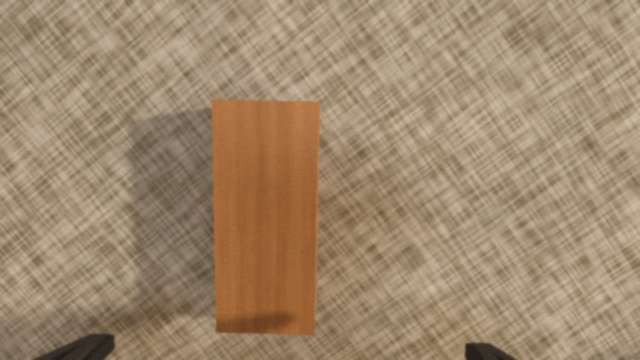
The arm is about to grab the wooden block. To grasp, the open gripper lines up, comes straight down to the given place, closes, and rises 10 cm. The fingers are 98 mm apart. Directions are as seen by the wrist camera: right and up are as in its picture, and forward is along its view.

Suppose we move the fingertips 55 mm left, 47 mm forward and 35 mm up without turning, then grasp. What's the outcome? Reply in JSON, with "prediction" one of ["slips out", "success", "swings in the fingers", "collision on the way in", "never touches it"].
{"prediction": "collision on the way in"}
